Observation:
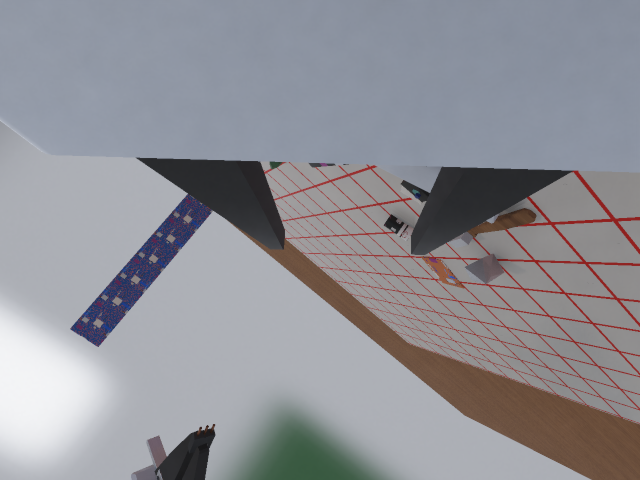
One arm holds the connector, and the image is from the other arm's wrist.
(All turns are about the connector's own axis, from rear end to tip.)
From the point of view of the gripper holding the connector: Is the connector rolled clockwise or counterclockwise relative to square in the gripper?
counterclockwise
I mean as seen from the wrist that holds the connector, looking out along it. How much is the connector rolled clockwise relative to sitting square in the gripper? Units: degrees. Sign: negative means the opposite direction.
-9
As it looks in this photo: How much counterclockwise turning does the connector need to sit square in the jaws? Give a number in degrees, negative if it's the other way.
+9
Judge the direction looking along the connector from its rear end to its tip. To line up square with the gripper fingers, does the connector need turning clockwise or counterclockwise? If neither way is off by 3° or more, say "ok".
clockwise
